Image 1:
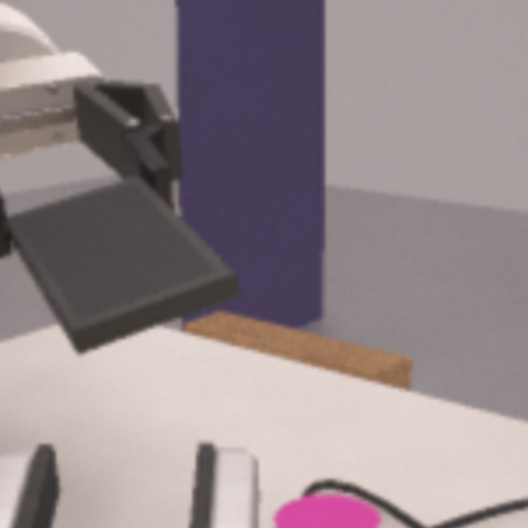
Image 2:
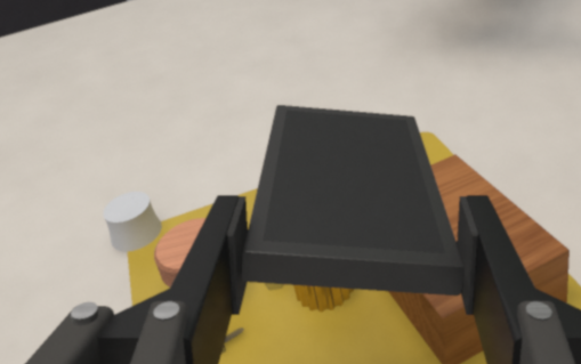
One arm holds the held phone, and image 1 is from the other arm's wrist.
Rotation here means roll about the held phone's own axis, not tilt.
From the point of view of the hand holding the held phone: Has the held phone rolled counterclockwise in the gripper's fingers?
no
